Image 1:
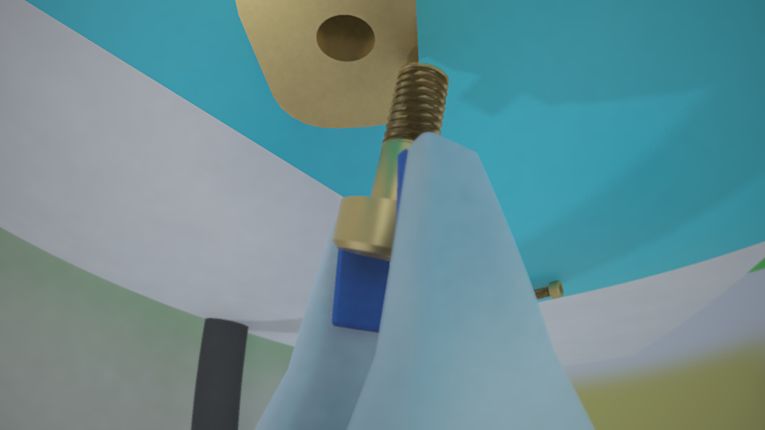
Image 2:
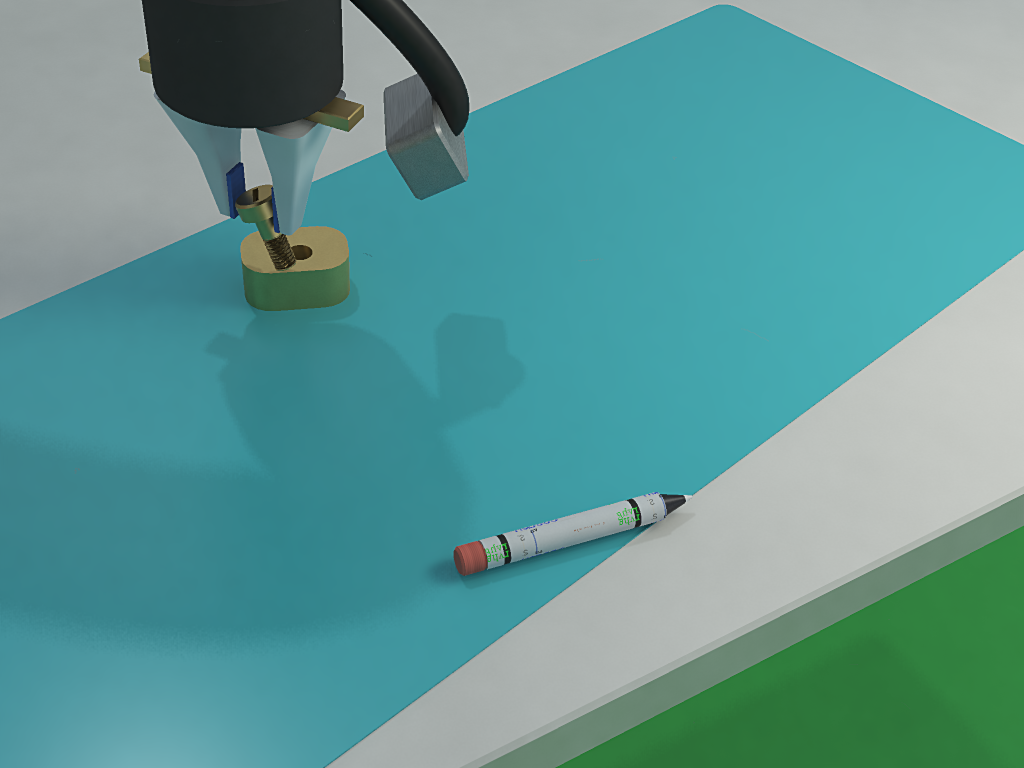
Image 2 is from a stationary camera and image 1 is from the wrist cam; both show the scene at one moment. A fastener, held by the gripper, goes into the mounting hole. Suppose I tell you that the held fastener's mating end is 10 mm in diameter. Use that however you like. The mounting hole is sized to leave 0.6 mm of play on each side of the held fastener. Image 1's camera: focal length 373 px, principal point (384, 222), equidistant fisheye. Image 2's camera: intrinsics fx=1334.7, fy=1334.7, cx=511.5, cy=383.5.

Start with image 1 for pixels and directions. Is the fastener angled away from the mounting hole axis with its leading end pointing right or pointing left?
right
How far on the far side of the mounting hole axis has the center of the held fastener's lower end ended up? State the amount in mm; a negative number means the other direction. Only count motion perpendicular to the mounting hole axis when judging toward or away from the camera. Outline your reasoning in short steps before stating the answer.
Image 1: leading end at (423, 76), mounting hole at (345, 39)
Image 2: leading end at (286, 265), mounting hole at (299, 252)
Let g be the gap along the axis, d the offset away from image 1's camera, and s the offset to the right in image 1
s ≈ 15.1 mm
In image 1 it looks 3.9 mm out along the axis: 0.57 g + 0.81 d - 0.15 s = 3.9
In image 2 it looks -5.2 mm out along the axis: 0.8 g + 0.06 d - 0.59 s = -5.2
Solving: g = 4.3 mm, d = 4.6 mm
Final answer: 4.6
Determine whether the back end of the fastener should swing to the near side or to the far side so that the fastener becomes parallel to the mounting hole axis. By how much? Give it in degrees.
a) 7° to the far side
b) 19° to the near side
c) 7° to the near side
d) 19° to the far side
b
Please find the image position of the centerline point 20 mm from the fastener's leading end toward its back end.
(404, 175)
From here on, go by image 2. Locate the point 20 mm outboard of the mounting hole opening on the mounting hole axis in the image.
(297, 214)
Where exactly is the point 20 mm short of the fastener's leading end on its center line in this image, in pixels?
(268, 225)
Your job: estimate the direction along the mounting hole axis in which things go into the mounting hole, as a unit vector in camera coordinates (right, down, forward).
[-0.06, 0.74, 0.67]
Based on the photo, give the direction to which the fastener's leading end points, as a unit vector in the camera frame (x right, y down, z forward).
[0.28, 0.79, 0.54]
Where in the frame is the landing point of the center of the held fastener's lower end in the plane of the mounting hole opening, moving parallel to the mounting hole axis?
(286, 273)
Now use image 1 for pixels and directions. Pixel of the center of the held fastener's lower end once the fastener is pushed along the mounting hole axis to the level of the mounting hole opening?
(423, 62)
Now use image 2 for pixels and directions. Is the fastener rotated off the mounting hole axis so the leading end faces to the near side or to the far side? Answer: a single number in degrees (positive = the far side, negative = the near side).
-11
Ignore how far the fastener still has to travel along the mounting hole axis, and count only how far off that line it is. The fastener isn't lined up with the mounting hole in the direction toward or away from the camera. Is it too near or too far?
Too near
